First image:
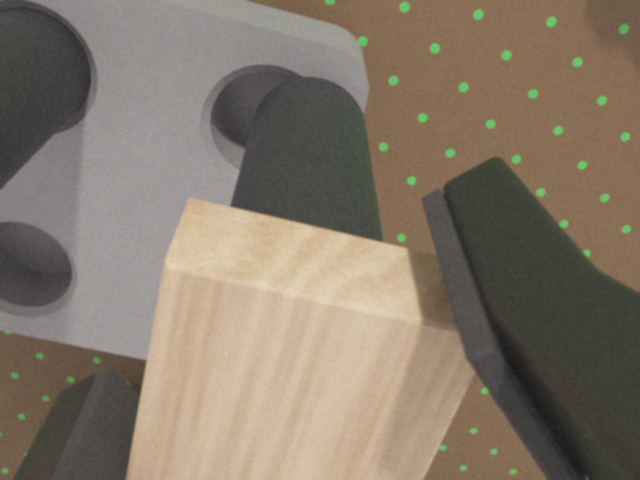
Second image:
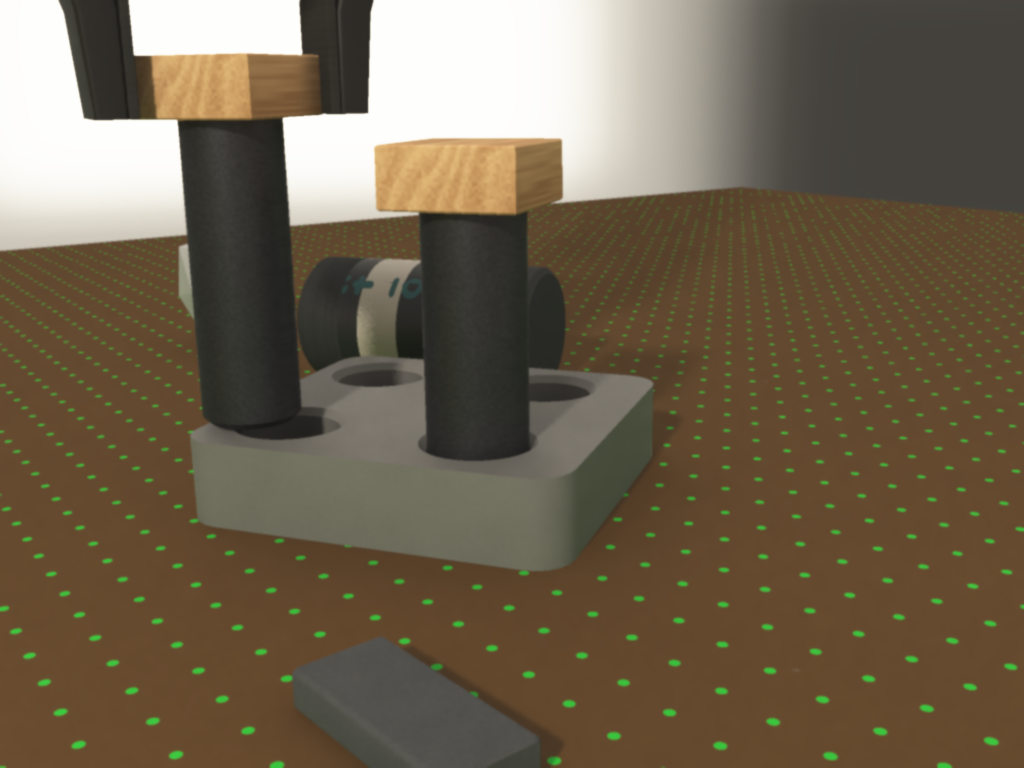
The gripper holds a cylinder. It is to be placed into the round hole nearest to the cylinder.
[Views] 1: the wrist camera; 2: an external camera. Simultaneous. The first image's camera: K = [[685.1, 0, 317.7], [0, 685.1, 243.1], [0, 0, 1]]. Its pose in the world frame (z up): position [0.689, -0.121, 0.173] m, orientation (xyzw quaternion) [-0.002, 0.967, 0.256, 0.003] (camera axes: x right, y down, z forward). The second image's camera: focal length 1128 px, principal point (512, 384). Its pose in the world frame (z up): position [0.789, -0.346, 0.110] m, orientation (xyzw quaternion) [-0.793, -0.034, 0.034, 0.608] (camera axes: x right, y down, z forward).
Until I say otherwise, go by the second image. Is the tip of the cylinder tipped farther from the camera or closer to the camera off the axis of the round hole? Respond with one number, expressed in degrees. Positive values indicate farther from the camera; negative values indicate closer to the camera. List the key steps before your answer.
Tip at (253, 417)
50 mm back along its center line: (238, 230)
If it were straight, that would be at (238, 230)
The difference has a component of 0.0 px farther from the camera
At about 0.48 px/mm, that's 0.0 / 0.48 = 0.0 mm
Its tail end leans asin(0.0 / 50) = 0° that way
So: 0
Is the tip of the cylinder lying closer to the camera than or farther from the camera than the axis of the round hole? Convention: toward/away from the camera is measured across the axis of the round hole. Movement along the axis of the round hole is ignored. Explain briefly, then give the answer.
The second image: tip at (253, 417), round hole at (290, 422)
The first image: tip at (309, 130), round hole at (265, 129)
Let g be the gap along the axis, d the offset away from the second image's camera, and s the offset to the right in the second image
s ≈ -9.7 mm
In the second image it looks 2.0 mm out along the axis: 0.96 g + 0.28 d = 2.0
In the first image it looks -2.1 mm out along the axis: 0.35 g + 0.8 d + 0.49 s = -2.1
Solving: g = 1.3 mm, d = 2.8 mm
So: farther
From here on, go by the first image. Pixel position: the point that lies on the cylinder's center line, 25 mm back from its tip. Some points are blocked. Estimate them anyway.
(306, 174)
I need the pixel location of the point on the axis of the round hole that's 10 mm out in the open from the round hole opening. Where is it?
(262, 145)
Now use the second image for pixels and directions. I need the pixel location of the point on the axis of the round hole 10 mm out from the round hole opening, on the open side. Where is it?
(288, 386)
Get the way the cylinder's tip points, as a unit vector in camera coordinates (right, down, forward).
[0.01, 0.97, 0.26]
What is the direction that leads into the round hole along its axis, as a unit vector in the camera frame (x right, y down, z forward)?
[0.01, 0.97, 0.26]
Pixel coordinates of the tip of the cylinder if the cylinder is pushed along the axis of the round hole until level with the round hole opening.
(253, 422)
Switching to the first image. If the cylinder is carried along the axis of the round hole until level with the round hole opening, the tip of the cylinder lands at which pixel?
(309, 128)
